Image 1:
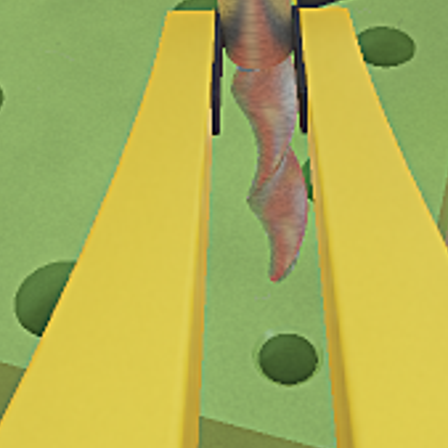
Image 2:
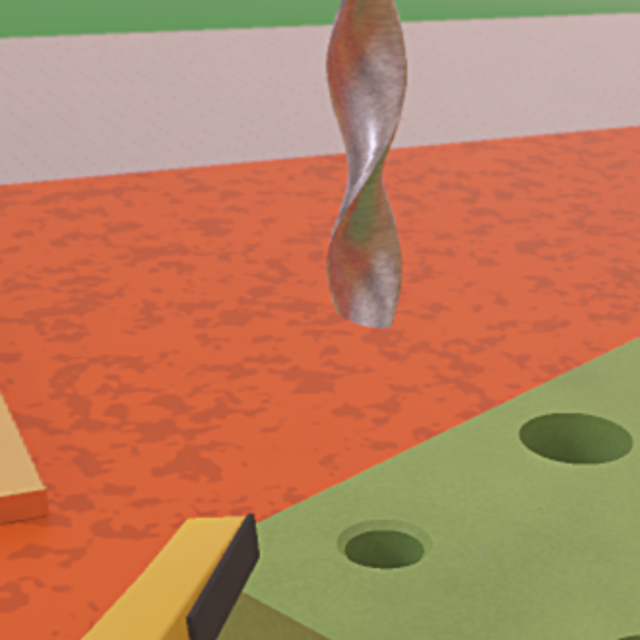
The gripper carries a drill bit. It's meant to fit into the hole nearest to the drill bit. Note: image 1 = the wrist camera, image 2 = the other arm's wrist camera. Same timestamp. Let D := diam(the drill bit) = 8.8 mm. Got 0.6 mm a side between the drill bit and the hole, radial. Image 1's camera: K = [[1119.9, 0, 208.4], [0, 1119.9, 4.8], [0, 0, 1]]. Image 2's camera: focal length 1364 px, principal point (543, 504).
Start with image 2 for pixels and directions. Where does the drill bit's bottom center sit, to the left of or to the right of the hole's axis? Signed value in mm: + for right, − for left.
-3.0

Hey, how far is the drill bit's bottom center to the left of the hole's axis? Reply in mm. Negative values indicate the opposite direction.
3.0

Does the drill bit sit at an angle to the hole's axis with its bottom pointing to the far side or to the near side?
near side

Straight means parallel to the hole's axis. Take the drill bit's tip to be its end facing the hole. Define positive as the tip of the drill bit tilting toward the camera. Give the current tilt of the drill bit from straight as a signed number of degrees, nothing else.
4

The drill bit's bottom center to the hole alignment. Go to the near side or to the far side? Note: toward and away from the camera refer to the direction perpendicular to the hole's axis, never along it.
near side
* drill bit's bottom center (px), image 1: (284, 259)
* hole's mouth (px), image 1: (288, 354)
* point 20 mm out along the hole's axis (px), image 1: (287, 279)
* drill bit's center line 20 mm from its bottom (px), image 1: (273, 170)
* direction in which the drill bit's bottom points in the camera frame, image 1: [0.11, 0.76, 0.64]
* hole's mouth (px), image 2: (384, 543)
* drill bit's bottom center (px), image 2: (363, 318)
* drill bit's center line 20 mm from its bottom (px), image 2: (365, 143)
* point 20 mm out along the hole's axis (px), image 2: (387, 399)
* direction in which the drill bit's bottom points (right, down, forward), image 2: [-0.07, 0.90, 0.42]
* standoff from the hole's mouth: 29.3 mm
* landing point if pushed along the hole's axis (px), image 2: (361, 534)
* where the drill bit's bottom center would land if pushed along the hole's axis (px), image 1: (284, 373)

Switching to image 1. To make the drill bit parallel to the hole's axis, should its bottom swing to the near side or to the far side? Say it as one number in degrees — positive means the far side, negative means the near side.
-2
